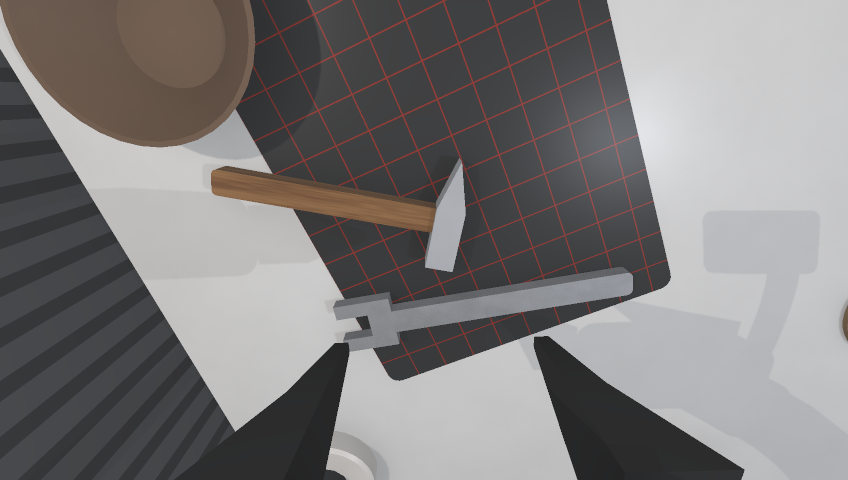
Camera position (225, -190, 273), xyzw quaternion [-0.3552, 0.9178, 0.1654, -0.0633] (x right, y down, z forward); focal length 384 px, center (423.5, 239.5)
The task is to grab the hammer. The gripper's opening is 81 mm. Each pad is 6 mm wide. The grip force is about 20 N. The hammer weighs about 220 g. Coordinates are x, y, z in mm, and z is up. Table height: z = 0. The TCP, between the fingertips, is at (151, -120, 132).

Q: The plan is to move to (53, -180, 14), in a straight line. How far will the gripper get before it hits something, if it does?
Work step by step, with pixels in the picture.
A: Path of the gripper's tip: (441, 344) to (585, 273)
Height above the table: 132 mm to 14 mm
Nothing is in the way.
Answer: All the way

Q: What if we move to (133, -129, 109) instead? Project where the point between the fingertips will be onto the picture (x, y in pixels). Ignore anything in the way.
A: (477, 325)

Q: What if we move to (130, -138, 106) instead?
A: (494, 315)

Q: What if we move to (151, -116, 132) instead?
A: (436, 348)

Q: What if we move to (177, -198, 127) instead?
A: (531, 170)
